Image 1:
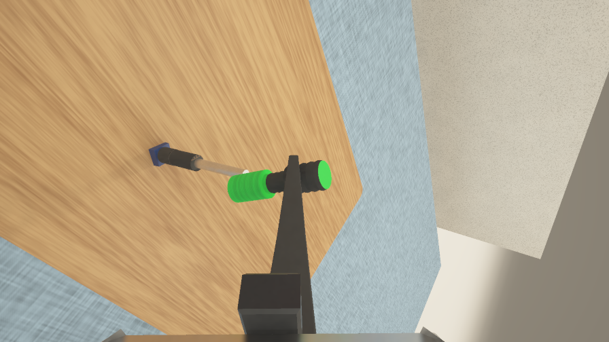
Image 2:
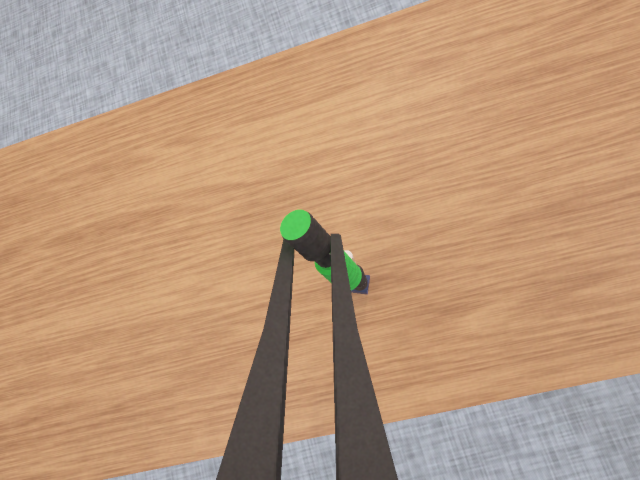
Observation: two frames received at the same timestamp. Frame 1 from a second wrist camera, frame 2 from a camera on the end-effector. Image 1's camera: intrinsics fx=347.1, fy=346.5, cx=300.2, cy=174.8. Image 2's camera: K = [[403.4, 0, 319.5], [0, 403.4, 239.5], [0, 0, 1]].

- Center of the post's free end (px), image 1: (245, 175)
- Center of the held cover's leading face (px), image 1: (236, 189)
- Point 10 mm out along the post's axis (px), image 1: (260, 178)
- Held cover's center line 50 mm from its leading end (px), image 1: (323, 174)
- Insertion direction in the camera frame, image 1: [-0.84, -0.19, 0.50]
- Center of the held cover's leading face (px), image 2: (347, 277)
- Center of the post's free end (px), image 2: (346, 256)
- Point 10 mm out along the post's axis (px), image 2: (343, 250)
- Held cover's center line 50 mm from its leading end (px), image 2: (296, 225)
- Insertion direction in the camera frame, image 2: [0.18, 0.29, 0.94]
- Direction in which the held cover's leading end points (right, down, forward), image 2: [0.43, 0.45, 0.78]
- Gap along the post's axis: 2 mm
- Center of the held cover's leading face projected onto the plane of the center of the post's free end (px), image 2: (348, 278)
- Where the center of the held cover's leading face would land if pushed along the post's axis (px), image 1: (233, 188)
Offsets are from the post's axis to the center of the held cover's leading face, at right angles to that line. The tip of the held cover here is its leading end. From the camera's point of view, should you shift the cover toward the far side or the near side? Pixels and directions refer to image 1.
The far side
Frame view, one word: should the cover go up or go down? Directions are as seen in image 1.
up
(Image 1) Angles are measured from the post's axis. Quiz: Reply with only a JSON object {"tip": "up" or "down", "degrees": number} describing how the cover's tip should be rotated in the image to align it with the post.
{"tip": "up", "degrees": 19}
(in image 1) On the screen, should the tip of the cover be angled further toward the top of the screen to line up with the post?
Yes
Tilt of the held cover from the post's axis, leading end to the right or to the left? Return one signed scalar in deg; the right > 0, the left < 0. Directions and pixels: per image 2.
15
